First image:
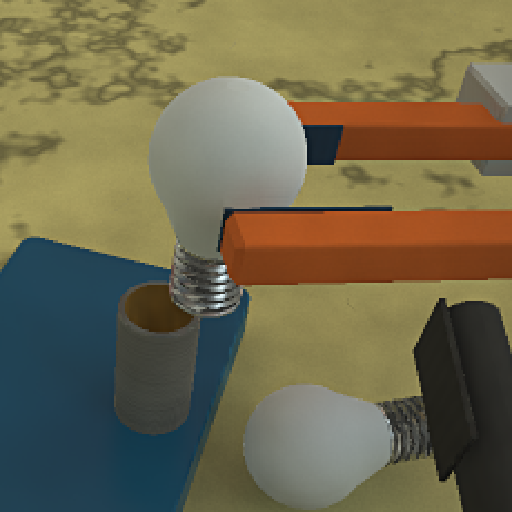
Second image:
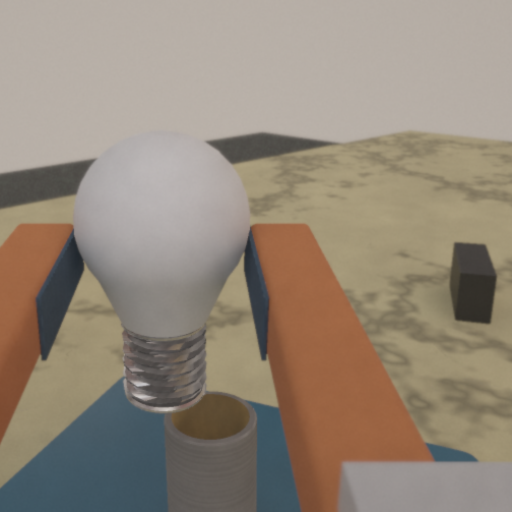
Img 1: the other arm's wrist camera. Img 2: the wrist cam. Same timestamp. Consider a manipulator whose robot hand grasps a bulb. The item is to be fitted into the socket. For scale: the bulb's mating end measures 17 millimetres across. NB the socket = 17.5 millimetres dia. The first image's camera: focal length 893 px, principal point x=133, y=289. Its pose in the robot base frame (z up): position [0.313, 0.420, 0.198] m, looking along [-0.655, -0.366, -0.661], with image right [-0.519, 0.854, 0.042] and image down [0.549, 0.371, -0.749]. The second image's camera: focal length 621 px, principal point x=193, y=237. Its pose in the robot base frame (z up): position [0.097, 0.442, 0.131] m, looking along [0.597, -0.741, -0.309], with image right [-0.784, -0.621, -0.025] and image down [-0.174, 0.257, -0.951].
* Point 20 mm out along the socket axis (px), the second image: x=208, y=334
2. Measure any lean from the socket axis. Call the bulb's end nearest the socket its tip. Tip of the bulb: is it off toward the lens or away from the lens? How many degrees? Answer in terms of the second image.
Away from the lens, 2°
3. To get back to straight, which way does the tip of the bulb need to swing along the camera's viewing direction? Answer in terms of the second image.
Toward the camera
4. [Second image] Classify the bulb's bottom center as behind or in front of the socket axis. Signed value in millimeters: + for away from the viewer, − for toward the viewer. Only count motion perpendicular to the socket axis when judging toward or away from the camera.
-8.1
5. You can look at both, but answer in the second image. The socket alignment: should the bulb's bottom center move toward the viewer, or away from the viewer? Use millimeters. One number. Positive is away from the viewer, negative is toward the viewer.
8.1
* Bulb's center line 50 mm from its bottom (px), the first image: x=236, y=98
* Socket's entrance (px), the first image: x=159, y=307
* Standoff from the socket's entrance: 11.8 mm
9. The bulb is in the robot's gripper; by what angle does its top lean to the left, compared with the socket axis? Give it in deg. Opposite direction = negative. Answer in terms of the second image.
-1
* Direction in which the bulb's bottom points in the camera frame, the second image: [0.00, 0.94, 0.34]
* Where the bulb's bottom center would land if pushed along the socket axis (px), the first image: x=200, y=332
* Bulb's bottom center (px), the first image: x=204, y=295
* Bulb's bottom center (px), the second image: x=165, y=390
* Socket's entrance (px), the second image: x=210, y=415
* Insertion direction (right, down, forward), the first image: [-0.04, 0.75, 0.66]
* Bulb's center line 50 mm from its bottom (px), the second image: x=161, y=147
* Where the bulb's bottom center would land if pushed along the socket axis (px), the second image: x=167, y=439
